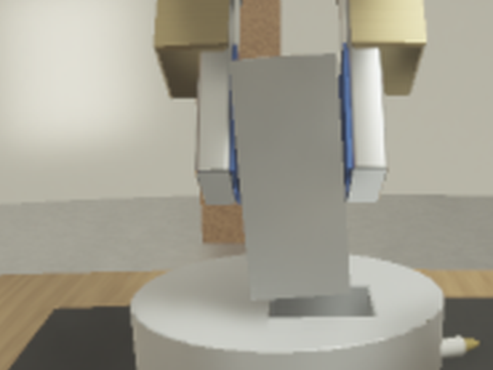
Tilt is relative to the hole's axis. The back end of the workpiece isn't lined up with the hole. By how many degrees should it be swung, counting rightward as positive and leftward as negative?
+4°
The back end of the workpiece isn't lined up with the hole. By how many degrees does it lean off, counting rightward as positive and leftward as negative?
-4°
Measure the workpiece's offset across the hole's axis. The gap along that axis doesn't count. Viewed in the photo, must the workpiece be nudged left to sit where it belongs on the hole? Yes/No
No
